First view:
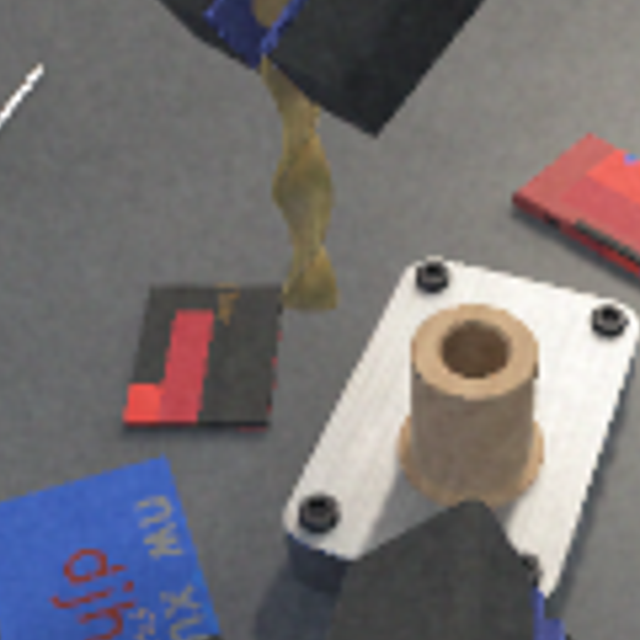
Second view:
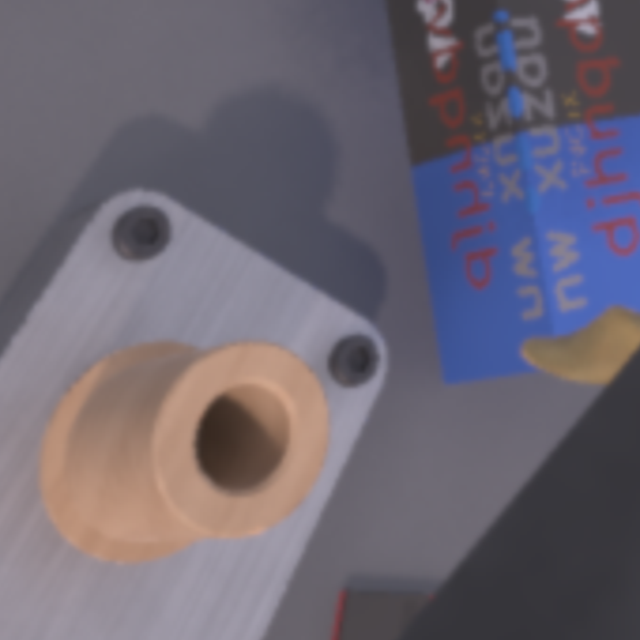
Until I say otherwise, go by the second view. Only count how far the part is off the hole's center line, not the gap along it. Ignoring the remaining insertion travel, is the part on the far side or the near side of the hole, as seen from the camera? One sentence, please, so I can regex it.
It is on the far side.

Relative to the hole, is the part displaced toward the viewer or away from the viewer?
Away from the viewer

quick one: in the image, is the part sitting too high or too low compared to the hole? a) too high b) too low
a

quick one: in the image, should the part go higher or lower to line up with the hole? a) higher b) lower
b
